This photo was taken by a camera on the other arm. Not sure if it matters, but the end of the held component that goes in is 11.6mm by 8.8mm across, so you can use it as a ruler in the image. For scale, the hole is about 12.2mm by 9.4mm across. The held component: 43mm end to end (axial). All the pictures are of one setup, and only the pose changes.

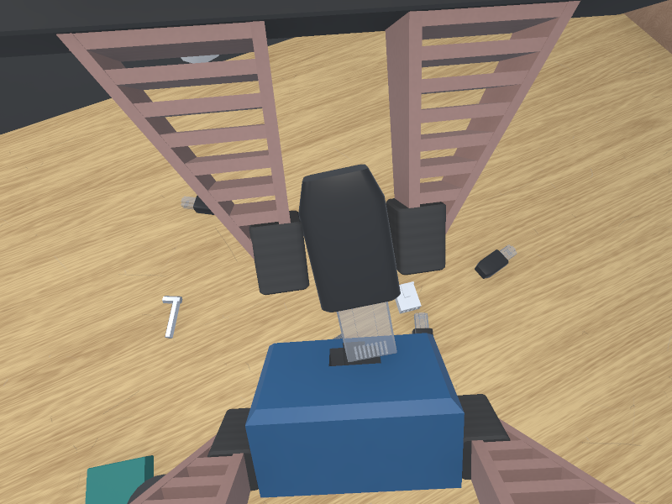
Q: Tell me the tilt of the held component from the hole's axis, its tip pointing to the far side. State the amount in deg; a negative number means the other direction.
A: -1

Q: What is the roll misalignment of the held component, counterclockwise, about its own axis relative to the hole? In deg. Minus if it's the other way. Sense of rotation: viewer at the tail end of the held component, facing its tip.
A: 3

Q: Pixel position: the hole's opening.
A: (354, 355)

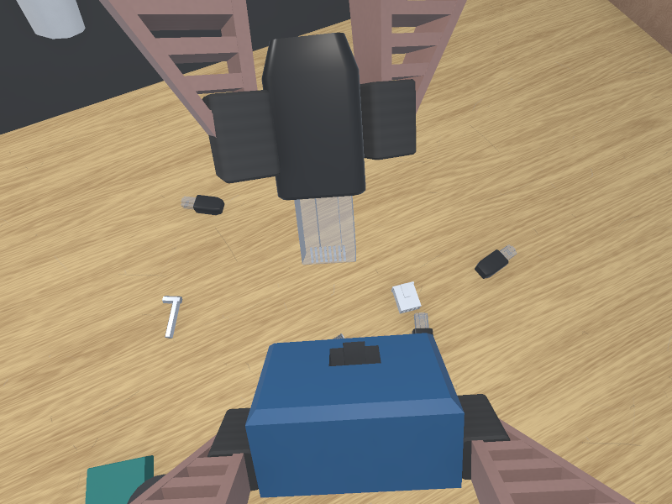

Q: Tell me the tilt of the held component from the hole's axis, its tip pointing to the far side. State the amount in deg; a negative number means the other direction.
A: 0

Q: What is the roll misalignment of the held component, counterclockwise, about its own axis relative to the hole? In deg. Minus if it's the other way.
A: -3

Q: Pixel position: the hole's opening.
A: (354, 355)

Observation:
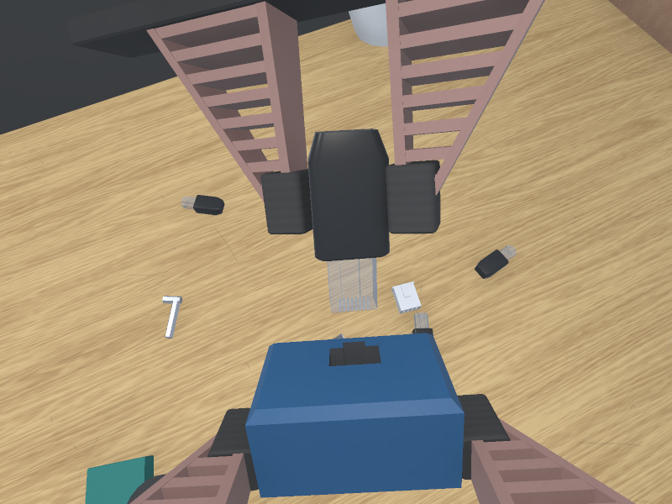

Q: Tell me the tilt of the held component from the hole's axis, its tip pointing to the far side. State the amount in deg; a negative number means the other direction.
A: -1

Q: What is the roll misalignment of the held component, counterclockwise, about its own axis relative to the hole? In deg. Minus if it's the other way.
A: 5

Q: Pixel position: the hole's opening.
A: (354, 355)

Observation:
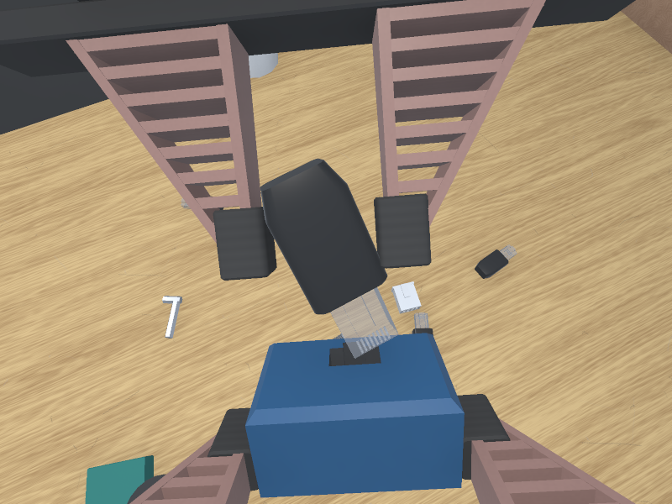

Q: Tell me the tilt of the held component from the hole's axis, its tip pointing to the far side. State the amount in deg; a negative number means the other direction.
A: 2

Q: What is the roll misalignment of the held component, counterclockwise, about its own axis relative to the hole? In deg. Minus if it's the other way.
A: 14

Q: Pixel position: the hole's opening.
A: (354, 355)

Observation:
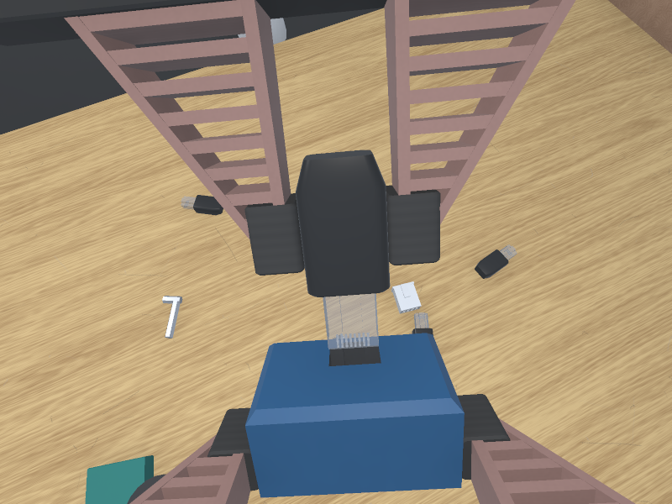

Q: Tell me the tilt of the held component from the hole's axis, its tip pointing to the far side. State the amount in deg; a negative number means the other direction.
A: 0

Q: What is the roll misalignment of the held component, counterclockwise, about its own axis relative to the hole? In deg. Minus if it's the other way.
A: 0

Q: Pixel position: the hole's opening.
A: (354, 355)

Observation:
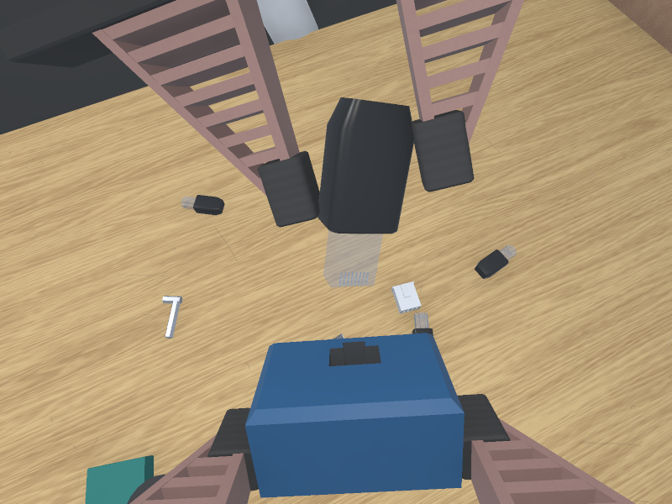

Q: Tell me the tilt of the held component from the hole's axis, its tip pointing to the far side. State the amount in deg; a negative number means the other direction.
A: 1

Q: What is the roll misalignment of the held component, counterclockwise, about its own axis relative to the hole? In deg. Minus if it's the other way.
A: 19

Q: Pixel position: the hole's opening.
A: (354, 355)

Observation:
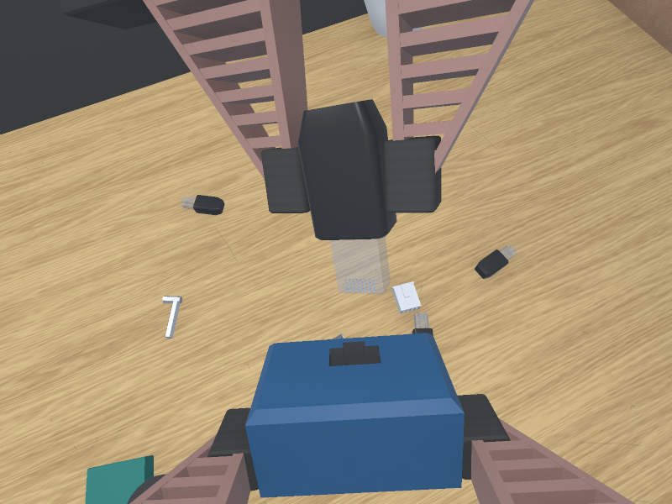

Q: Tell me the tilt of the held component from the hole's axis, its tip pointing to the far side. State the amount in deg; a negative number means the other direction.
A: 0

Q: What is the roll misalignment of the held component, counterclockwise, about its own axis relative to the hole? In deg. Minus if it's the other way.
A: -20

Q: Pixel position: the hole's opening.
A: (354, 355)

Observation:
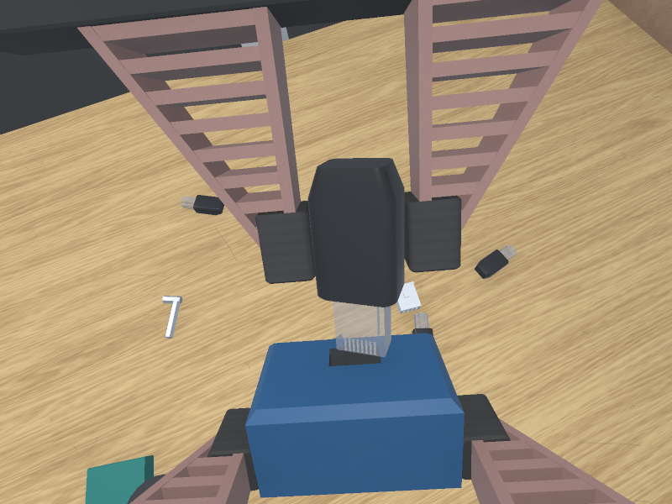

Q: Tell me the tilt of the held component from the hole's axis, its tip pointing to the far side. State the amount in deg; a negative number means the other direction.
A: 3

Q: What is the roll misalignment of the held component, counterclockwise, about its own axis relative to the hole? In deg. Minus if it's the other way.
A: -19

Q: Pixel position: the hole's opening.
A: (354, 355)
